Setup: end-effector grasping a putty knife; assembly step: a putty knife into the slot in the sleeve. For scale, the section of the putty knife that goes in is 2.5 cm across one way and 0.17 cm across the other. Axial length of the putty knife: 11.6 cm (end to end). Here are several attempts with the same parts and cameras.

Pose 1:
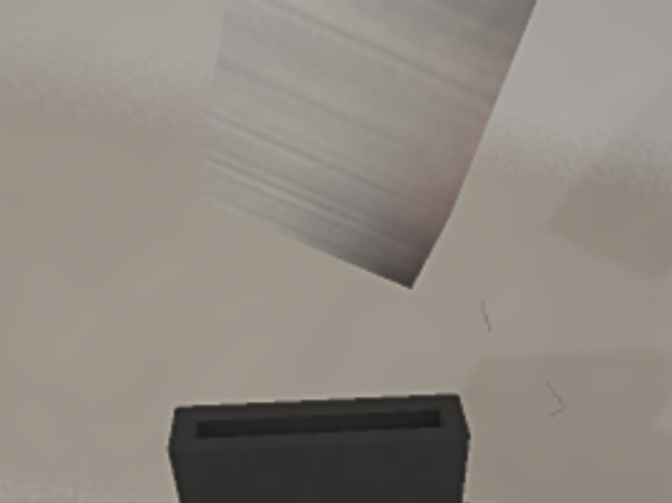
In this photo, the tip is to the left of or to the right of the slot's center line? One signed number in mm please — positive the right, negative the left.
0

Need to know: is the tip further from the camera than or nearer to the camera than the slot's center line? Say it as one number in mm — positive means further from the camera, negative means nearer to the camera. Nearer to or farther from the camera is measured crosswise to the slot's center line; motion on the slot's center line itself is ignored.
10

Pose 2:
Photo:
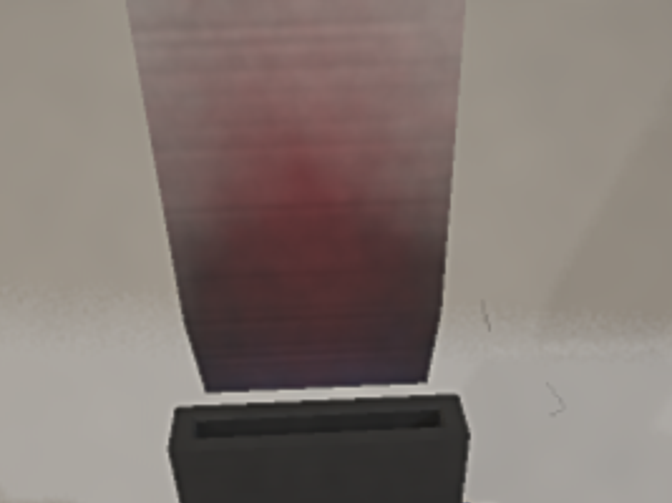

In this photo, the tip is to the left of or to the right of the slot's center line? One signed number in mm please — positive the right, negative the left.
0

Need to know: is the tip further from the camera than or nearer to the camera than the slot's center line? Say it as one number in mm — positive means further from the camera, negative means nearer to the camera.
0

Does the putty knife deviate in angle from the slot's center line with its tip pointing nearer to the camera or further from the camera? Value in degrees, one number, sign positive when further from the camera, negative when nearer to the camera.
0

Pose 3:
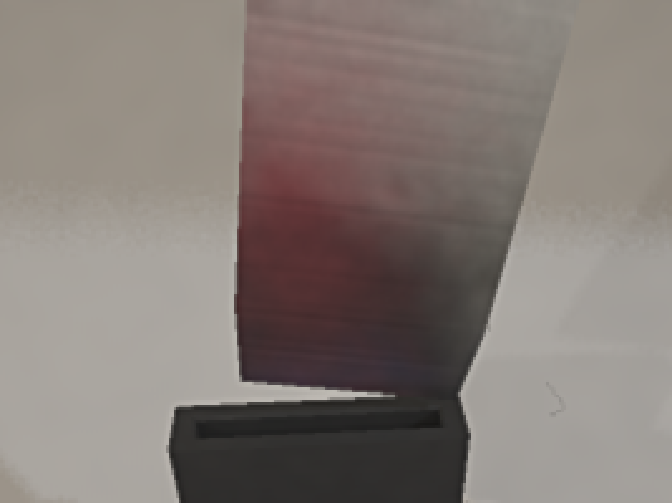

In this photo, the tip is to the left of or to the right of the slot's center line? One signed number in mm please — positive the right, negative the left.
4

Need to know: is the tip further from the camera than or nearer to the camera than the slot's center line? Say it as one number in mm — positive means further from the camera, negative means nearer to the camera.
0

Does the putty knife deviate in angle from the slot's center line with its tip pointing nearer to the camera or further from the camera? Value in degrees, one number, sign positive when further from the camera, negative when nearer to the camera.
-1

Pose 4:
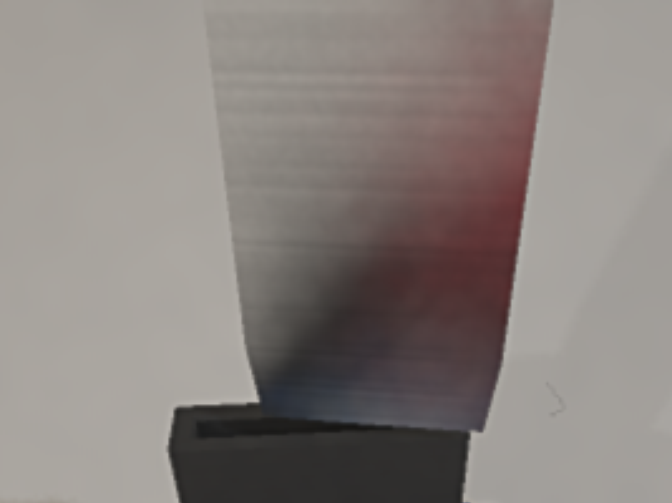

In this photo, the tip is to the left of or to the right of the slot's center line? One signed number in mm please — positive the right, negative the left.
6

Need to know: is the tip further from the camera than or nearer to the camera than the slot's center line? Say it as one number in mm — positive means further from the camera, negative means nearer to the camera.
-3

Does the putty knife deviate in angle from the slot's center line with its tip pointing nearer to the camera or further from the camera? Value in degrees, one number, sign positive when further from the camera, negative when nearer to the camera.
0
